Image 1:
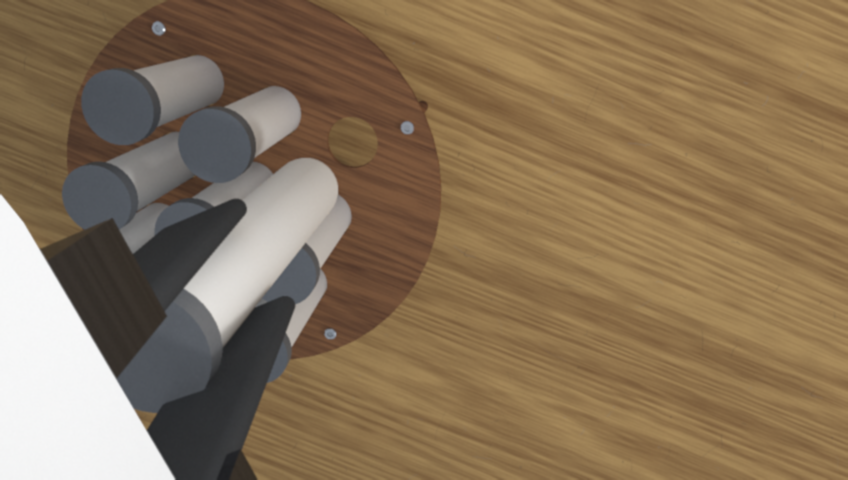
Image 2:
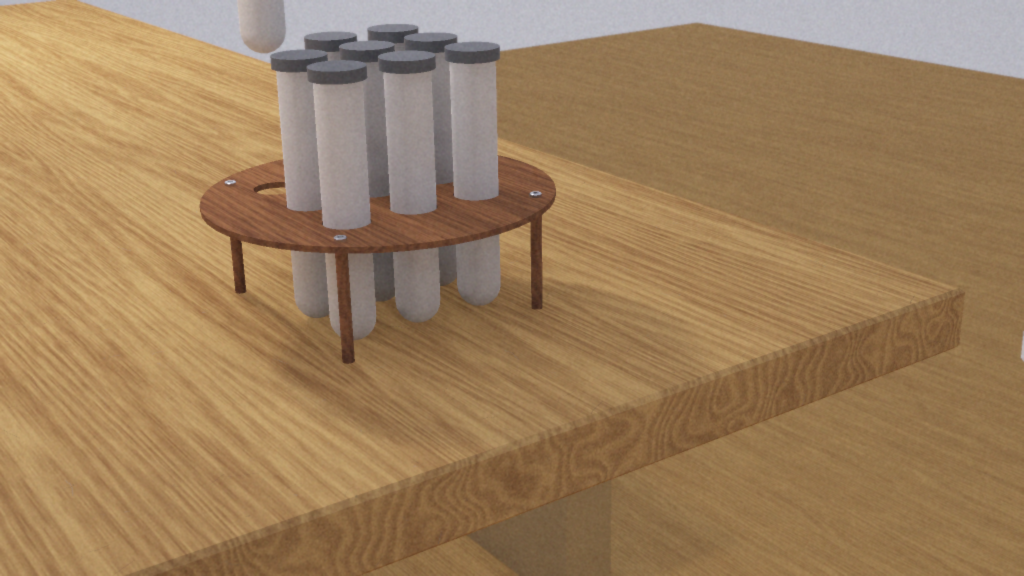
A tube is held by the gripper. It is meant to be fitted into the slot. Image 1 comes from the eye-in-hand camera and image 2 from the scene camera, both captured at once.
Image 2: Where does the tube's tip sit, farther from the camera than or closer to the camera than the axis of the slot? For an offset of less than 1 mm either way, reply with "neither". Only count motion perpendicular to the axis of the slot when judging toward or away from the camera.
neither
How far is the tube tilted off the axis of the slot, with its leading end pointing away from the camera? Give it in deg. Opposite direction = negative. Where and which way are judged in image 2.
0
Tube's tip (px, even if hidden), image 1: (313, 181)
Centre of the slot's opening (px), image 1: (352, 142)
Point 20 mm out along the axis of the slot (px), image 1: (341, 154)
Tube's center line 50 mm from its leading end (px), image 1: (264, 232)
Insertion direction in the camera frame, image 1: [0.11, -0.33, 0.94]
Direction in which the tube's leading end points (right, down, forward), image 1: [0.11, -0.33, 0.94]
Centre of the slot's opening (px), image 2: (276, 188)
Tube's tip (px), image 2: (264, 52)
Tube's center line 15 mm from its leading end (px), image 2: (261, 17)
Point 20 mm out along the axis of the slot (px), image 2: (272, 144)
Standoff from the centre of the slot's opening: 60.1 mm
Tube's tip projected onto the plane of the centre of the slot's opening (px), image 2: (276, 188)
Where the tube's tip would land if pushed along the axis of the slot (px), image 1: (352, 142)
